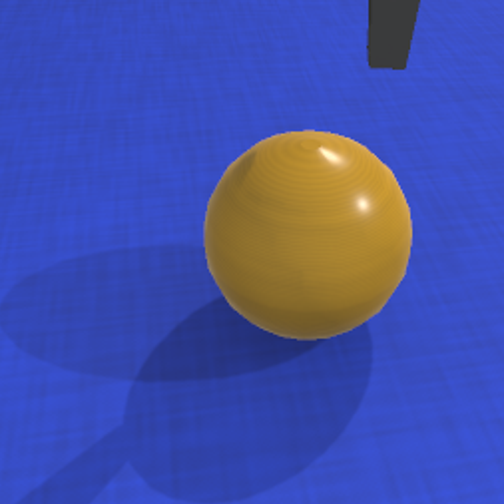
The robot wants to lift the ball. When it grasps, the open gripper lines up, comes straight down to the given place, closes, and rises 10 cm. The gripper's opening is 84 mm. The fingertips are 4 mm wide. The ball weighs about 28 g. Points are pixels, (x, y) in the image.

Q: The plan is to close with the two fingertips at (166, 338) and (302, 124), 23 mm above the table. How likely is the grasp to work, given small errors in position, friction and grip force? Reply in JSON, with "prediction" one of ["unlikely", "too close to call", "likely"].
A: {"prediction": "too close to call"}
